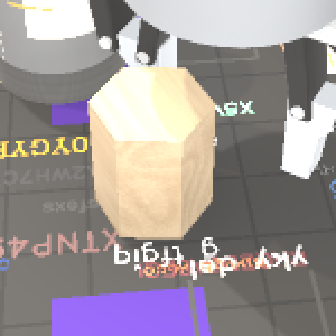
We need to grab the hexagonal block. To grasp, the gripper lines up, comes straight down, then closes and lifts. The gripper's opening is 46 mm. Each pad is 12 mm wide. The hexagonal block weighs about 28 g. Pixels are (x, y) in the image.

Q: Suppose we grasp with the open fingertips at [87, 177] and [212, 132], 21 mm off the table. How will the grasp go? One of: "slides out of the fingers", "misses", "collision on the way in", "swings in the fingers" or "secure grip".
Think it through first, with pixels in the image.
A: Way in: clear.
The fingers overlap it by 23 mm from their tips.
Width at the pads: 34 mm
Once gripped, the pads press on it head-on.
Weight: about 28 g
Center of mass: [152, 153], 1 mm horizontally from the middle of where it's gripped
The pads can hold that.
Answer: secure grip
